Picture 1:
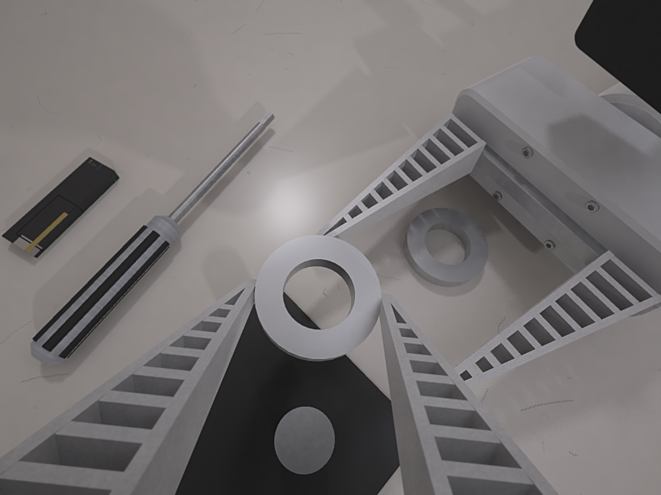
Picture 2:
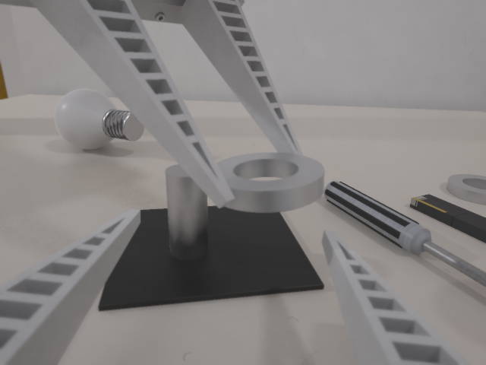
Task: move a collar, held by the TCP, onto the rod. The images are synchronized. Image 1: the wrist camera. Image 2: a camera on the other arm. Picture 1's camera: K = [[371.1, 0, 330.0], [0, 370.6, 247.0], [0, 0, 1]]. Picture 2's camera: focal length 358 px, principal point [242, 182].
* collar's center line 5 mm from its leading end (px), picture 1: [318, 295]
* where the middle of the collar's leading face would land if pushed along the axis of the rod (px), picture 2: [265, 195]
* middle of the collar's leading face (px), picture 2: [266, 188]
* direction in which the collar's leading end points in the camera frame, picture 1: [-0.12, 0.37, 0.92]

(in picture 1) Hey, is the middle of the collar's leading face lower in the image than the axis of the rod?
no

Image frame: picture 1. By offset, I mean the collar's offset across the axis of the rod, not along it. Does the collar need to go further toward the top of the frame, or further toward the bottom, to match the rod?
Further toward the bottom

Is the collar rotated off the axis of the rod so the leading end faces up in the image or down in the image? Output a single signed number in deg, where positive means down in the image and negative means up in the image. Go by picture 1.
-3.2

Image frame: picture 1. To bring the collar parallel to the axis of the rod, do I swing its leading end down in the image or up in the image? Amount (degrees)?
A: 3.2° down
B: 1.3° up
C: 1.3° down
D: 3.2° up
A
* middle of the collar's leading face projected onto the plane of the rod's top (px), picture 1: [316, 301]
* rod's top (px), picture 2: [186, 169]
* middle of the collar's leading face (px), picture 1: [317, 298]
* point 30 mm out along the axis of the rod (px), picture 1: [307, 444]

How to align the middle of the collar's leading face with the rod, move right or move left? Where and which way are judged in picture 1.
left

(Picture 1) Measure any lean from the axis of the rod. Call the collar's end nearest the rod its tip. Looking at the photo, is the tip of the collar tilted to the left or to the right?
To the left.

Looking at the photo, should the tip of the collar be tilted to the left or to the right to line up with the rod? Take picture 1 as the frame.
To the right.
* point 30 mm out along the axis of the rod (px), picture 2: [183, 102]
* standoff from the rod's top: 3.0 mm
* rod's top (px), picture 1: [304, 439]
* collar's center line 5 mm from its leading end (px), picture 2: [265, 175]
